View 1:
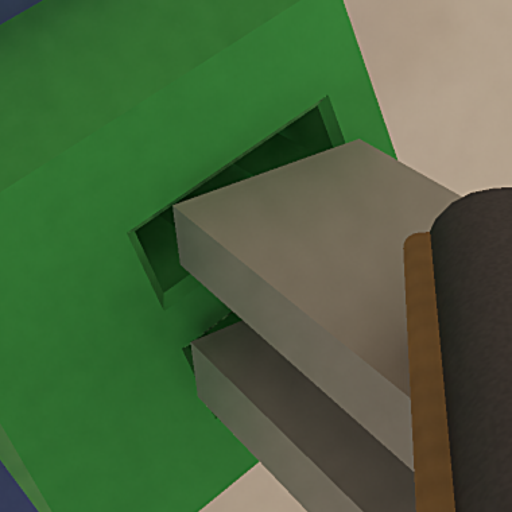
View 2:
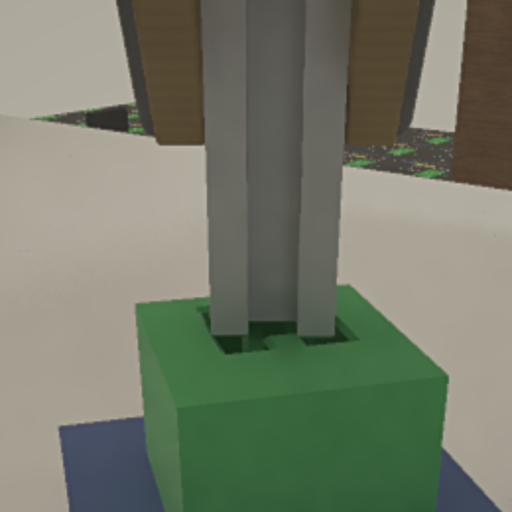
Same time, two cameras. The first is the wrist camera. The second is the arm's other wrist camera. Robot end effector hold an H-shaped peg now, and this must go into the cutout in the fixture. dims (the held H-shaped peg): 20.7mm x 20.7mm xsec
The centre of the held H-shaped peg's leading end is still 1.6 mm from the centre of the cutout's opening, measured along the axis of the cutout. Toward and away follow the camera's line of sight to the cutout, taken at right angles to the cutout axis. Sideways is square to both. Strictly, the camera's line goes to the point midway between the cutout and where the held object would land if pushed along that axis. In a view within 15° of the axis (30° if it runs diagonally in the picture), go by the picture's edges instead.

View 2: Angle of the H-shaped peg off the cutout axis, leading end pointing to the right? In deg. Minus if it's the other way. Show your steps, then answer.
Leading end at (272, 315)
30 mm back along its center line: (274, 138)
If it were straight, that would be at (272, 137)
The difference has a component of 2.4 px to the right
At about 6.23 px/mm, that's 2.4 / 6.23 = 0.4 mm
Its rear end leans asin(0.4 / 30) = 1° that way, so its leading end points to the left
=> -1
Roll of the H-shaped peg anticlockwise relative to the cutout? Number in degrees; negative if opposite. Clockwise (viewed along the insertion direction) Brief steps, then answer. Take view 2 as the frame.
Across its leading end, its midline runs from (218, 314) to (327, 315)
Matched to the cutout, that would run from (219, 320) to (324, 310)
So it's rolled about 15° clockwise
=> -15
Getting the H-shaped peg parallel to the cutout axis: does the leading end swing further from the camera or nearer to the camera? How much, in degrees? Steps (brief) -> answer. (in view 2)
Leading end at (272, 315)
30 mm back along its center line: (274, 138)
If it were straight, that would be at (272, 137)
The difference has a component of 1.4 px nearer to the camera
At about 1.1 px/mm, that's 1.4 / 1.1 = 1.3 mm
Its rear end leans asin(1.3 / 30) = 2° that way, so its leading end points further from the camera
=> Nearer, 2 degrees
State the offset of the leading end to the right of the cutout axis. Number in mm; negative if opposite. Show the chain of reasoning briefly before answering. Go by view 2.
Leading end at (272, 315), cutout at (273, 322)
Gap along the axis ≈ 1.6 mm
Pushed straight in, it lands at (272, 323)
Its miss has a component of 1.3 px to the left
Scale that way ≈ 5.58 px/mm
Offset = 1.3 / 5.58 = 0.2 mm
=> -0.2
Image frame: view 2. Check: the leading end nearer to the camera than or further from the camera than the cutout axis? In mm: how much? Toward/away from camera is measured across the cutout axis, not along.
Nearer, 0.5 mm
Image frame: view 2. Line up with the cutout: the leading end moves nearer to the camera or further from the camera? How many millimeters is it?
Further, 0.5 mm
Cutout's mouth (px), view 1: (271, 257)
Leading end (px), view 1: (276, 263)
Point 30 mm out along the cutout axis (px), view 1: (476, 397)
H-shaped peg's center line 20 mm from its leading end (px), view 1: (397, 358)
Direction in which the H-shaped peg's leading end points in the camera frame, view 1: [-0.52, -0.23, 0.82]
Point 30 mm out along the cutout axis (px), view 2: (273, 147)
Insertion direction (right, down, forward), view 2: [0.00, 0.87, 0.50]
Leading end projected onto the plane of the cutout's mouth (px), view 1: (267, 257)
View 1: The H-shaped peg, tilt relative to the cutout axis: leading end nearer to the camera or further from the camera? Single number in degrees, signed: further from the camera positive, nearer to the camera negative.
1
